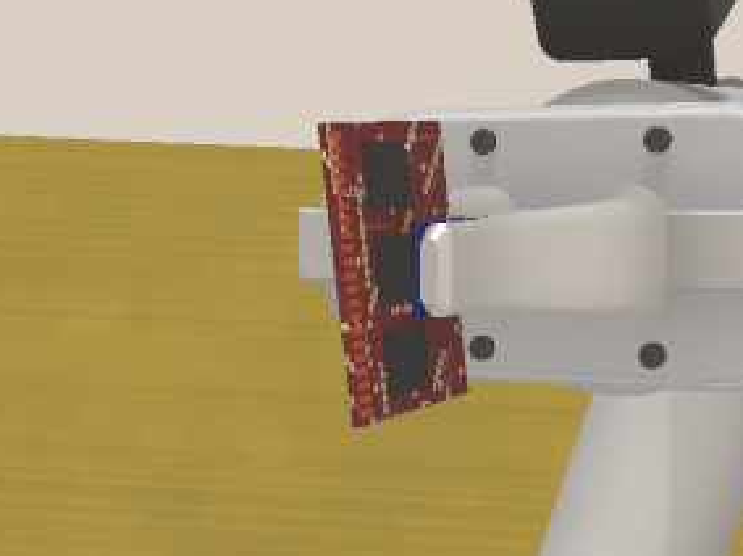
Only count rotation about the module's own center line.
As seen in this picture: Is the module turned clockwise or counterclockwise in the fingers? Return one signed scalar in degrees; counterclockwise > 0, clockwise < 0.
7
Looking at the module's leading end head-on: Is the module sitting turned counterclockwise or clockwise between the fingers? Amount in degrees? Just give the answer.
7° counterclockwise
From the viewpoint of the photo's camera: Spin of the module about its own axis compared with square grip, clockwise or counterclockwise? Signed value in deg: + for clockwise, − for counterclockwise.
-7
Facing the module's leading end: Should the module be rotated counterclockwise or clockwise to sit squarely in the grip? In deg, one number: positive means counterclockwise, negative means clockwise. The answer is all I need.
-7
